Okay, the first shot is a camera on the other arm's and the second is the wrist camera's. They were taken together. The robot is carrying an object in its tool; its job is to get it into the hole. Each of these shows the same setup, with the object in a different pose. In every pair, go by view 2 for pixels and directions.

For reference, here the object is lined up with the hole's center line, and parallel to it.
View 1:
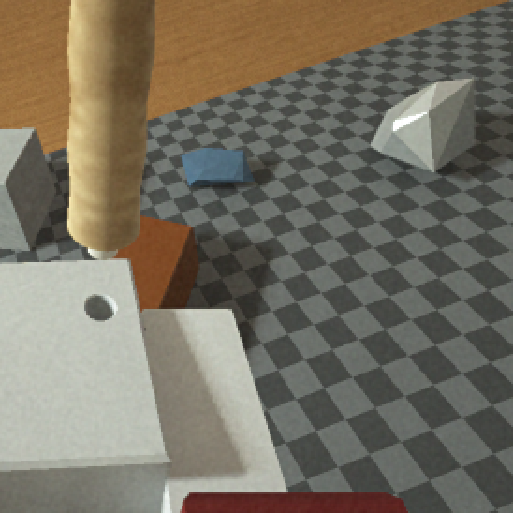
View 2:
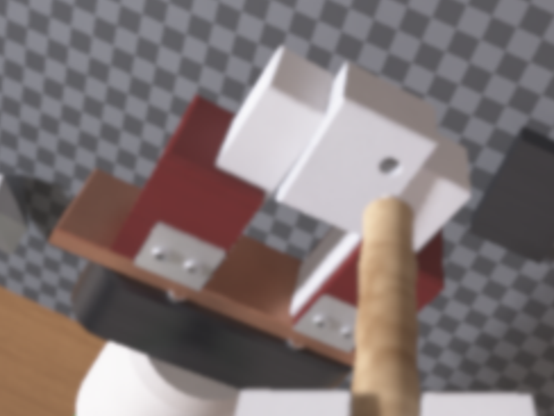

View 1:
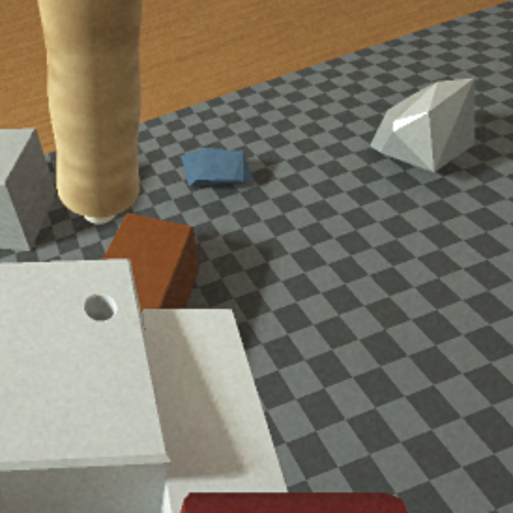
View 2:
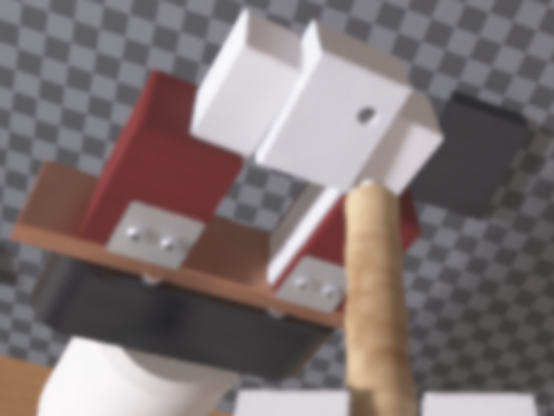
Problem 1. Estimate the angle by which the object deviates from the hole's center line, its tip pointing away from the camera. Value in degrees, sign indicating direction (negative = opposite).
-3
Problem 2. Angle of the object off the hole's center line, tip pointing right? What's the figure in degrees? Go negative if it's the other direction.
+8
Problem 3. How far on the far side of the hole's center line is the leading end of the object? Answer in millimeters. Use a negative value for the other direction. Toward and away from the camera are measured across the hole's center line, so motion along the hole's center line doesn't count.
+2
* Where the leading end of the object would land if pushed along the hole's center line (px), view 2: x=356, y=126

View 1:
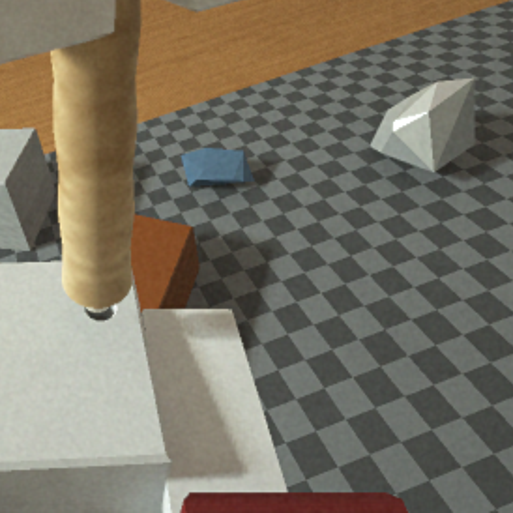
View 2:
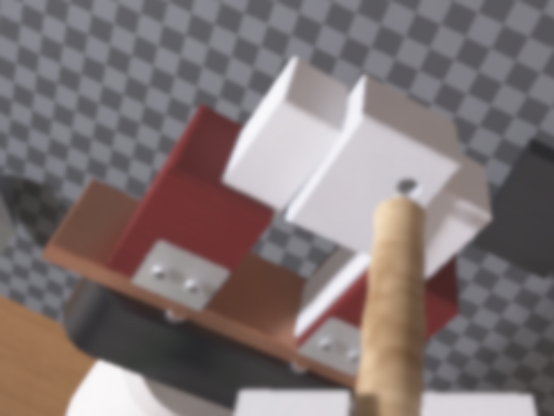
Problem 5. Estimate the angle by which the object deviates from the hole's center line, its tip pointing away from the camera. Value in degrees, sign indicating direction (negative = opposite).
0
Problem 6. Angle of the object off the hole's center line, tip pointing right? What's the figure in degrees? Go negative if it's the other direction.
+2
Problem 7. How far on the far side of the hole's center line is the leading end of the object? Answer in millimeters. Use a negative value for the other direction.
+1
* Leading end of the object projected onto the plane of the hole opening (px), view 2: x=401, y=191

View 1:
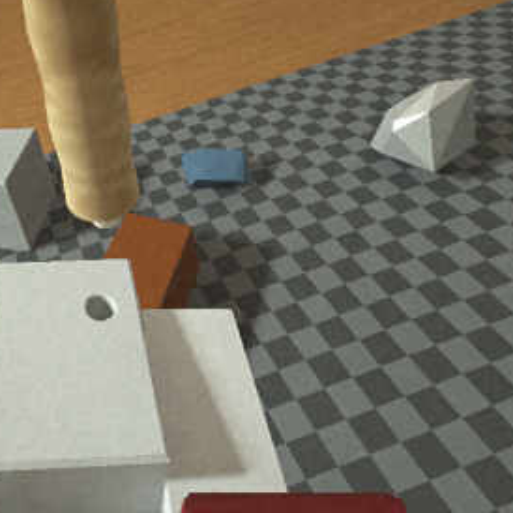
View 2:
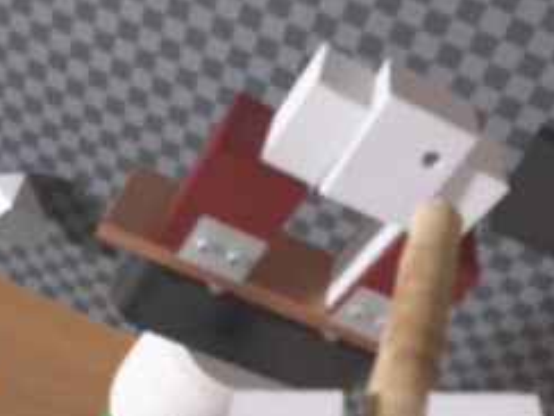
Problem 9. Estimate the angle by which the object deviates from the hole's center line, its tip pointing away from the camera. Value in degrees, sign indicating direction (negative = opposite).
+2
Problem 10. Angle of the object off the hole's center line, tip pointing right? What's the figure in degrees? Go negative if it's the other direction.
+11
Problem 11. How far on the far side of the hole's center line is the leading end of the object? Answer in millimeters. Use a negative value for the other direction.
-1
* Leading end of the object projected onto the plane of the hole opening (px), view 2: x=436, y=157
